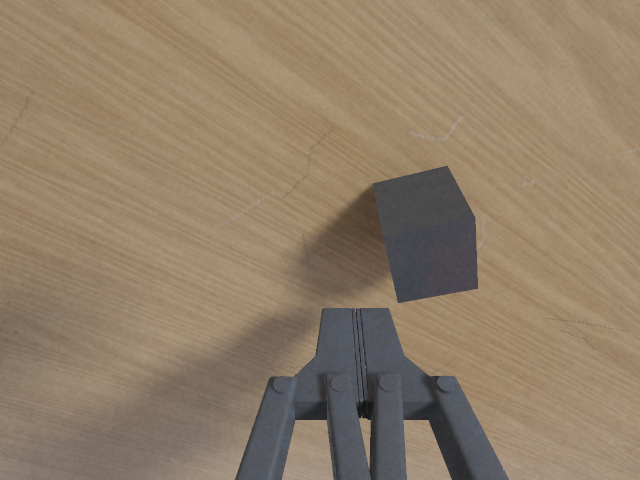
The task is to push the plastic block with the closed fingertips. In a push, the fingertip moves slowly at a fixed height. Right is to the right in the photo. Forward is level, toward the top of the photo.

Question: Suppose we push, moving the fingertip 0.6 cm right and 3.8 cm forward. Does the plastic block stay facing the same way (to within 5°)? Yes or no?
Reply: No

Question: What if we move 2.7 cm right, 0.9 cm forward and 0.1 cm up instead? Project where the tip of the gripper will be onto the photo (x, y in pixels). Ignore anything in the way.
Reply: [442, 301]

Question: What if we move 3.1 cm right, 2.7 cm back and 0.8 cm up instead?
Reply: [438, 385]

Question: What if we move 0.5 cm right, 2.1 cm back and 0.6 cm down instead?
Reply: [365, 341]
